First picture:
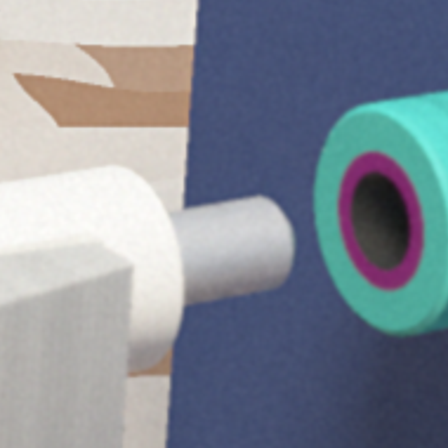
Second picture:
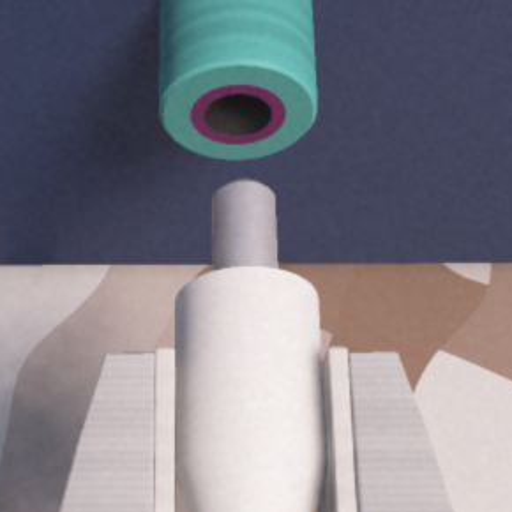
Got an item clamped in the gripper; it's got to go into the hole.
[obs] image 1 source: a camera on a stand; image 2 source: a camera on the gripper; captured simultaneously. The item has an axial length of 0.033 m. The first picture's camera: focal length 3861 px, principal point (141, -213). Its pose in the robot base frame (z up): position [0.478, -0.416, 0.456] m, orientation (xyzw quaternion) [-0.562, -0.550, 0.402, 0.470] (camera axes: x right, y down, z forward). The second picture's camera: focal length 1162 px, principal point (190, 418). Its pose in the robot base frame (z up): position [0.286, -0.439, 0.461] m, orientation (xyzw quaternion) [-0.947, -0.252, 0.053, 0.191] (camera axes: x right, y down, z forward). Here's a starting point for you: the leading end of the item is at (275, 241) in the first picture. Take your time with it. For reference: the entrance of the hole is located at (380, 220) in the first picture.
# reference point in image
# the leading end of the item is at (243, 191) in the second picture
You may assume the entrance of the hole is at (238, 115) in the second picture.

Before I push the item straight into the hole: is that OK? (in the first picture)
Yes. It's lined up and straight, so slide it straight in.
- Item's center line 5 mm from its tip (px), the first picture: (207, 253)
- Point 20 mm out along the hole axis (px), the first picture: (109, 270)
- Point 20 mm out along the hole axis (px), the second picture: (242, 312)
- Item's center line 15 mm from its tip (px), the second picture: (247, 346)
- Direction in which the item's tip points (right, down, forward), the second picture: [-0.01, -0.92, 0.39]
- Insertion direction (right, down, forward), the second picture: [0.00, -0.92, 0.39]
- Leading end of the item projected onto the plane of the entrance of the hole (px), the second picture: (241, 114)
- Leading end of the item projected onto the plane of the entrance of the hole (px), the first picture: (383, 221)
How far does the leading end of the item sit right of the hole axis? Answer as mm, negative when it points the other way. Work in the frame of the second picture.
0
